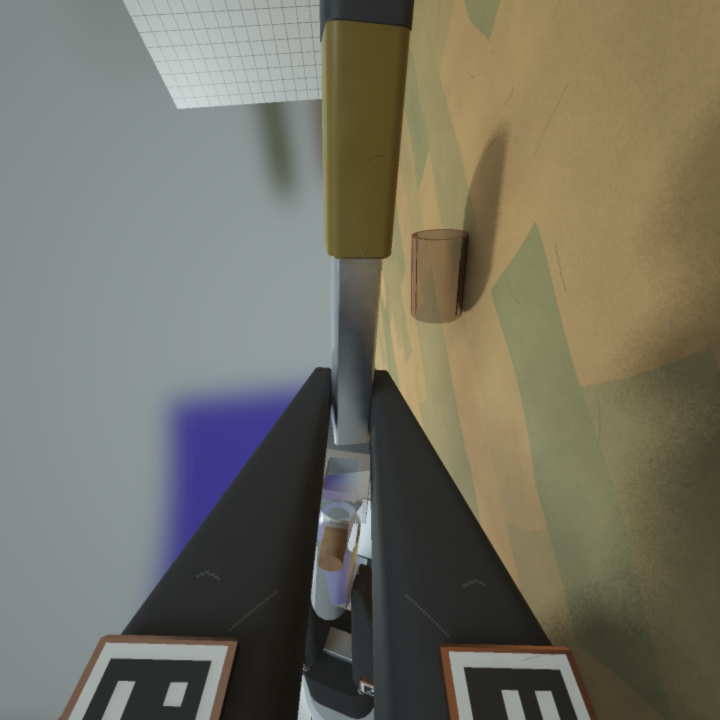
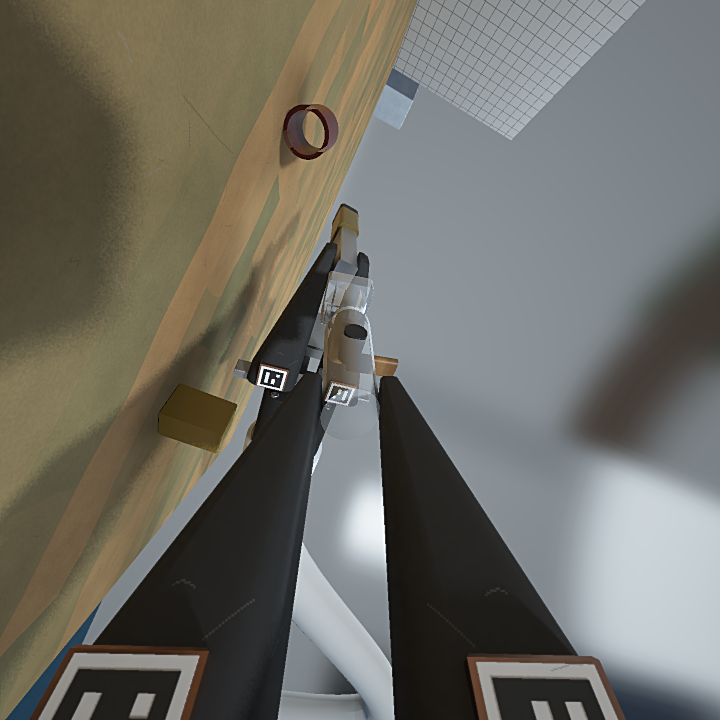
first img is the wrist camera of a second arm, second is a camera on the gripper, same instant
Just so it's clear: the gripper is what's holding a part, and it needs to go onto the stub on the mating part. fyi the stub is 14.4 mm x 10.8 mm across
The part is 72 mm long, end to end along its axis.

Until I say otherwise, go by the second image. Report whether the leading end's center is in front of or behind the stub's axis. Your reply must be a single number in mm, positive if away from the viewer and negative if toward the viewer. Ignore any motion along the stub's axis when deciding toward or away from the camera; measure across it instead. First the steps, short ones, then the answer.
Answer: The second image: leading end at (345,296), stub at (342,275)
The first image: leading end at (342,474), stub at (349,428)
Let g be the gap along the axis, d the offset away from the second image's camera, and s the offset to the right in the second image
s ≈ 1.7 mm
In the second image it looks 9.8 mm out along the axis: 0.4 g + 0.91 d - 0.01 s = 9.8
In the first image it looks 16.1 mm out along the axis: 0.74 g + 0.65 d - 0.2 s = 16.1
Solving: g = 20.8 mm, d = 1.7 mm
So: 1.7

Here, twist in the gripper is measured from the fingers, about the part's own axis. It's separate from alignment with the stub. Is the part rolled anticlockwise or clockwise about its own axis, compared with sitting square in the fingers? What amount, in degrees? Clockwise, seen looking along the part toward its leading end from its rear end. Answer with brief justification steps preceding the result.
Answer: Across its leading end, its midline runs from (324,292) to (366,300)
Square in the fingers, that would run from (324,296) to (366,297)
So it's rolled about 12° clockwise
So: clockwise, 12 degrees

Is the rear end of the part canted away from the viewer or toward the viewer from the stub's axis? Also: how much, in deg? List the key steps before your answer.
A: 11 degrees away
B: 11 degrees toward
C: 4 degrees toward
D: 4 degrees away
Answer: Leading end at (345,296)
50 mm back along its center line: (348,369)
If it were straight, that would be at (344,361)
The difference has a component of 7.2 px away from the viewer
At about 2.17 px/mm, that's 7.2 / 2.17 = 3.3 mm
Its rear end leans asin(3.3 / 50) = 4° that way, so its leading end points toward the viewer
So: D

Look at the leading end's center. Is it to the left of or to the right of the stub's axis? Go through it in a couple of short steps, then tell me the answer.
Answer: Leading end at (345,296), stub at (342,275)
Gap along the axis ≈ 21.0 mm
Pushed straight on, it lands at (346,278)
Its miss has a component of 3.3 px to the right
Scale that way ≈ 1.93 px/mm
Offset = 3.3 / 1.93 = 1.7 mm
So: right

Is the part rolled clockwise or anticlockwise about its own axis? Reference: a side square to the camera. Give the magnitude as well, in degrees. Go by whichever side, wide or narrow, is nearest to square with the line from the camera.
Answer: clockwise, 15 degrees

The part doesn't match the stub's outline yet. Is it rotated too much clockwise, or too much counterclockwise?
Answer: It's rotated too much counterclockwise.
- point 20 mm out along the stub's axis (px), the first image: (348,470)
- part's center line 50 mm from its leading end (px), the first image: (334,559)
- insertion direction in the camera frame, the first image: [0.04, -0.85, -0.52]
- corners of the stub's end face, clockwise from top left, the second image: (339,258), (358,268), (345,290), (327,282)
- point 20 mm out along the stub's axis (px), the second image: (342,292)
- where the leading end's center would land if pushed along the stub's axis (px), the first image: (343,429)

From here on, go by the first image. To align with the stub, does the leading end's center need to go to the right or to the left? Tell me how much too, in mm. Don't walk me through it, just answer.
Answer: right, 2.1 mm

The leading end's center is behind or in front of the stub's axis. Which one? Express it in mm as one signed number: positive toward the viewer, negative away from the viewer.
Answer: 0.9
